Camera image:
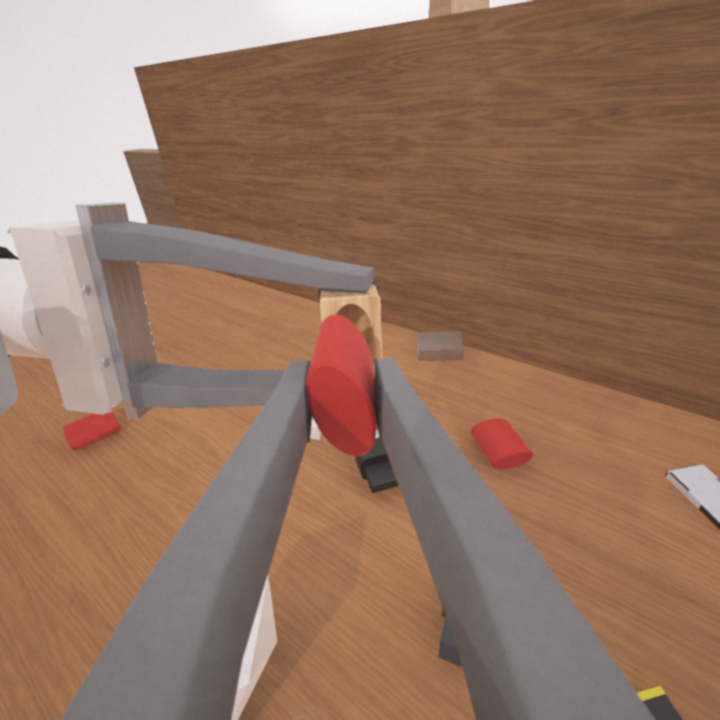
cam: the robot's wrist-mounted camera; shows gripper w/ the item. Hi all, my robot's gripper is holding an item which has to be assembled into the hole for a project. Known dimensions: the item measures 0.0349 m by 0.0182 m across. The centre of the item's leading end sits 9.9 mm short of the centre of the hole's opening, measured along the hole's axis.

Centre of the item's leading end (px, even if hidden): (346, 355)
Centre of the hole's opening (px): (353, 345)
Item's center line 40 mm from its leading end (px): (342, 412)
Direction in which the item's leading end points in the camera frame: [0.01, -0.43, 0.90]
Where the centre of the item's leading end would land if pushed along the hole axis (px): (346, 345)
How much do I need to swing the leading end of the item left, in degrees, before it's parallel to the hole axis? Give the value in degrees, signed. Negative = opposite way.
3.5
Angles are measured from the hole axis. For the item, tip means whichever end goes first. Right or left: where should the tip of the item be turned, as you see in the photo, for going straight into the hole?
left
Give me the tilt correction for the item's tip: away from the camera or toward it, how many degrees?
Away from the camera, 2.6°
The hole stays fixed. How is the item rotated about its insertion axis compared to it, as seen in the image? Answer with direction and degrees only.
counterclockwise 15.5 degrees
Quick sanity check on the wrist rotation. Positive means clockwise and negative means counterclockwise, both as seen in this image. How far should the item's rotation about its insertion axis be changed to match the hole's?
15.5°
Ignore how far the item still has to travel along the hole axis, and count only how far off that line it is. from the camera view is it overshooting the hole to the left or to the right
to the left
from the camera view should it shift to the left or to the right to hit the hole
to the right
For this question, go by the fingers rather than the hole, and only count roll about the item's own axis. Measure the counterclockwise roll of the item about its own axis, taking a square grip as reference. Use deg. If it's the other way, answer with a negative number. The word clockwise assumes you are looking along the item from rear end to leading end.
18.7
